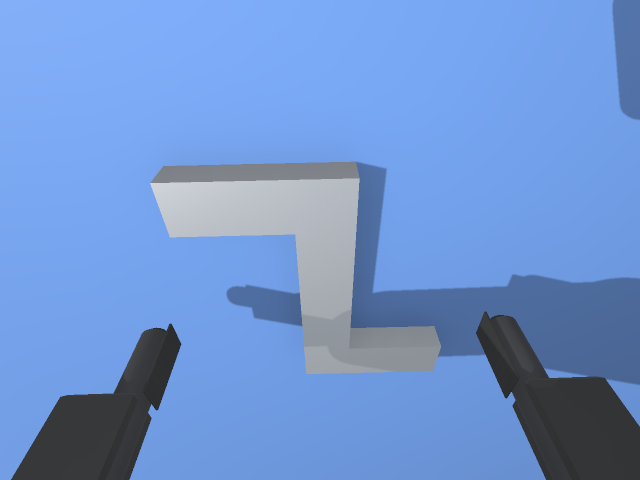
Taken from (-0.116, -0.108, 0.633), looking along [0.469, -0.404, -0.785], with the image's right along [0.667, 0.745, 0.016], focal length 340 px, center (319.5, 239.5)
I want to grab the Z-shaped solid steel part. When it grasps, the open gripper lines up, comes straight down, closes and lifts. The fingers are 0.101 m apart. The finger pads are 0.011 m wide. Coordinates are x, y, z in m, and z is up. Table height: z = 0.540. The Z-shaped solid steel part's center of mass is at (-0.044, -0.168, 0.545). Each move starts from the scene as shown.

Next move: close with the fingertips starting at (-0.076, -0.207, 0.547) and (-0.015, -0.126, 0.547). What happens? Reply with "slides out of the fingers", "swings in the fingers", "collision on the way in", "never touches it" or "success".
success

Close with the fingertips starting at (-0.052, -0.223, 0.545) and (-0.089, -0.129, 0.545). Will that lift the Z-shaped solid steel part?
Yes.

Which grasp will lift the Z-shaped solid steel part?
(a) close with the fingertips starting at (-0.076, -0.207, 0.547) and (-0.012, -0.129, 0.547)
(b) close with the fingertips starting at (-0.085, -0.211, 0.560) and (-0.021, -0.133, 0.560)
(a)

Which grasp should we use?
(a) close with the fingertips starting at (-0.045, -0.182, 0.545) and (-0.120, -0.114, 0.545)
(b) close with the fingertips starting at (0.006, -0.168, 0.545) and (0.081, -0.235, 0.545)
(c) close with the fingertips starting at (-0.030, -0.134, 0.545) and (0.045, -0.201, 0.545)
(c)

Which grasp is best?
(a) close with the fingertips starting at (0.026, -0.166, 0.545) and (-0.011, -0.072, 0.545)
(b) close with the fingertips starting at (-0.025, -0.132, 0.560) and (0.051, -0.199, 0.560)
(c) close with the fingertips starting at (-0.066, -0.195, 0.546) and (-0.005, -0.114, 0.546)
(c)

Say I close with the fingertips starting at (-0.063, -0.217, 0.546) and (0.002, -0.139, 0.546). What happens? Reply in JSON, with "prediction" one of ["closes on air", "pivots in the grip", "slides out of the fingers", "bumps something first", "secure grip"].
{"prediction": "secure grip"}
